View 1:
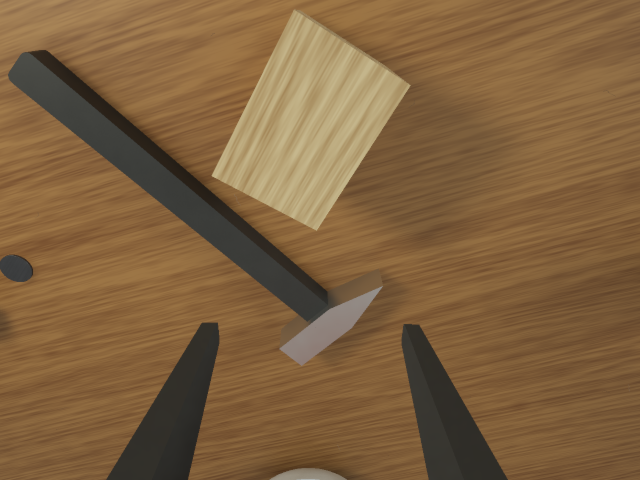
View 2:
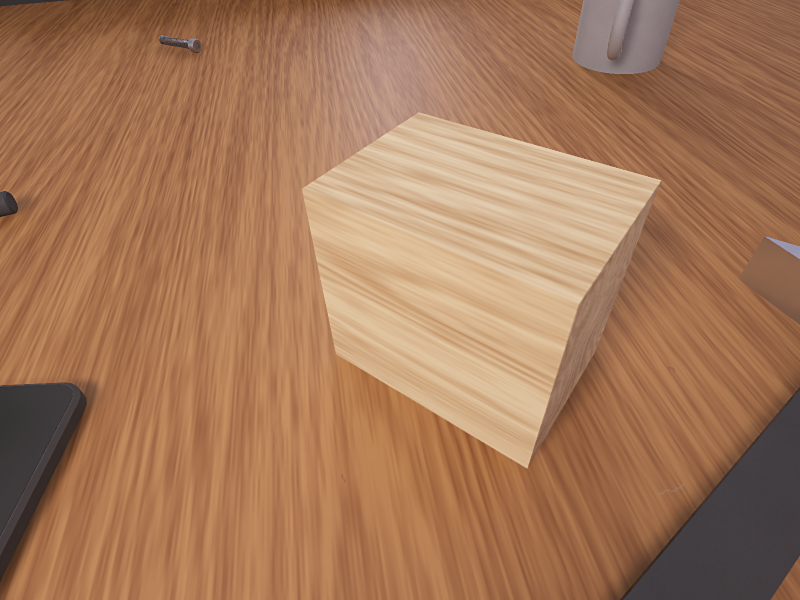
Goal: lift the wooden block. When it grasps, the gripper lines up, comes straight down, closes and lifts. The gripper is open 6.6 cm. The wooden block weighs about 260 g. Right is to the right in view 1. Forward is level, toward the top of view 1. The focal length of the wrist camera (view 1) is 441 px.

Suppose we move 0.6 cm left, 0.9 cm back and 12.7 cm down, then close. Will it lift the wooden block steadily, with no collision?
No.

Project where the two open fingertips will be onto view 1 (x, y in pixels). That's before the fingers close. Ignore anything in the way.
(250, 211) and (355, 213)

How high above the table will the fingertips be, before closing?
4.3 cm
